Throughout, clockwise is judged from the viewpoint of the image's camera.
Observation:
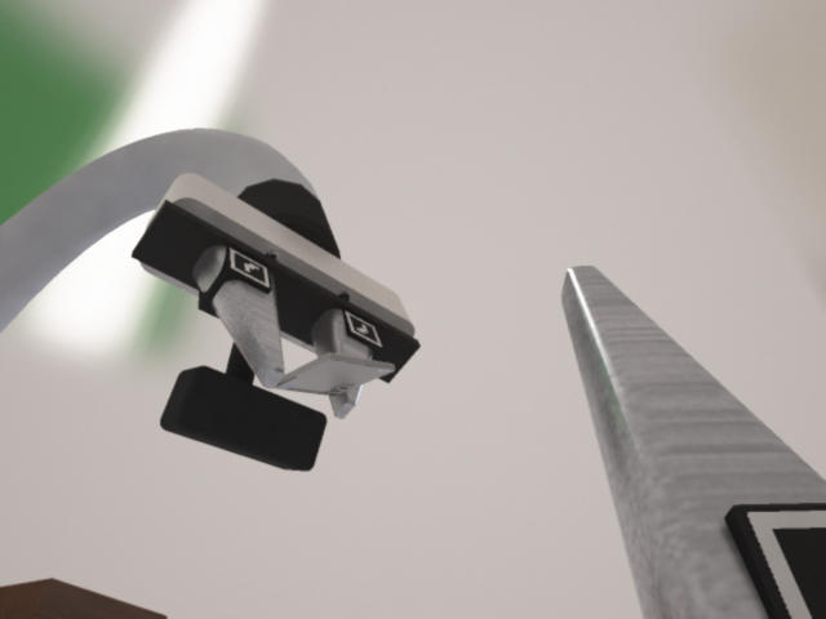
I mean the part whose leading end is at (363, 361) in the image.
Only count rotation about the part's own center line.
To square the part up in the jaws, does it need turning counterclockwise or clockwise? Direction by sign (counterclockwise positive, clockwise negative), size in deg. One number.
-15
